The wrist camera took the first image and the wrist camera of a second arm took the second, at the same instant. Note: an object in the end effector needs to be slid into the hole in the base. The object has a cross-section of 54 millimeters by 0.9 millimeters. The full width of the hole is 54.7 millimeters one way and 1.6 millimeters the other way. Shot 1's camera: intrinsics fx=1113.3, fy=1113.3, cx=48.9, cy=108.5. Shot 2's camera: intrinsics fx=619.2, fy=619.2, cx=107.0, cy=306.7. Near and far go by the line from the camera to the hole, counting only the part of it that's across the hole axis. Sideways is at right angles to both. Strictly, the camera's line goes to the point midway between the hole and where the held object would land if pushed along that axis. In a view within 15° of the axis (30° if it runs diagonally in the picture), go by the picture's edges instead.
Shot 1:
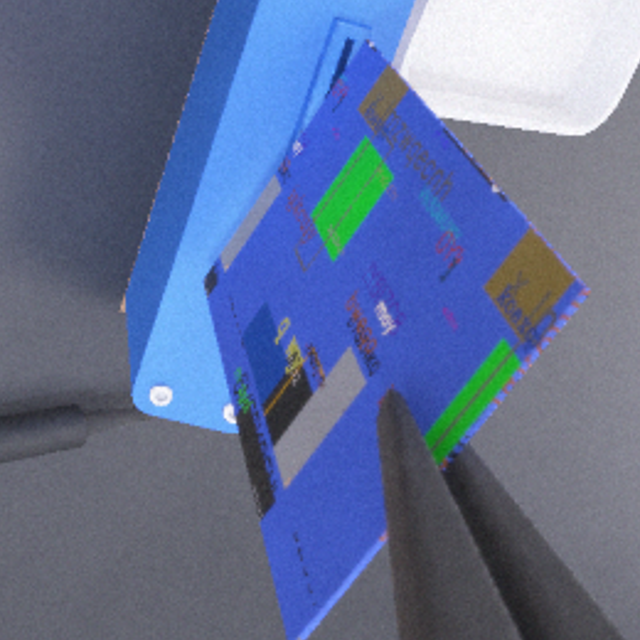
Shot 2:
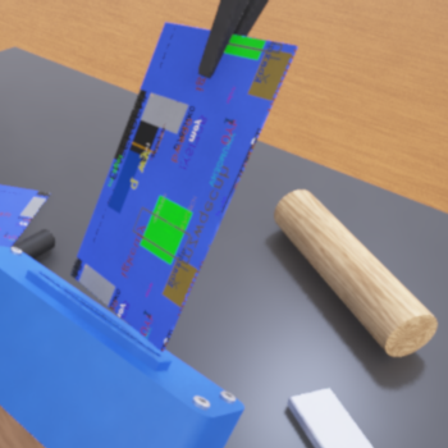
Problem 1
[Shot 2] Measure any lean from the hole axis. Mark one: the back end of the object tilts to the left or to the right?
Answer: left

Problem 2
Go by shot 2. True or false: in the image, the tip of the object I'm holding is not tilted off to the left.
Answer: True

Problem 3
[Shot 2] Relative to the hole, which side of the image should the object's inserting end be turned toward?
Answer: Left

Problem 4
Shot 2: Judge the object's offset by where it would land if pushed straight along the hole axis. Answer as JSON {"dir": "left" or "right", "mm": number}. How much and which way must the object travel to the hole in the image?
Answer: {"dir": "left", "mm": 4.7}

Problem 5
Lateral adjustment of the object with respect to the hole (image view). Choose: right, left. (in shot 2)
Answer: Left

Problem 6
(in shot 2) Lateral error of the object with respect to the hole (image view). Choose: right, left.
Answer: Right

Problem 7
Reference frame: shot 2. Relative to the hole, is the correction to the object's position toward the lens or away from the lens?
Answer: Toward the lens

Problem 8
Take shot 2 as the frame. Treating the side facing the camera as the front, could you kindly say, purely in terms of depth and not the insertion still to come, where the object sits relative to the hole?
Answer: Behind it

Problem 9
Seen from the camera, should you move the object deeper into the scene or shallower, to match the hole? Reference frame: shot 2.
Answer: Shallower
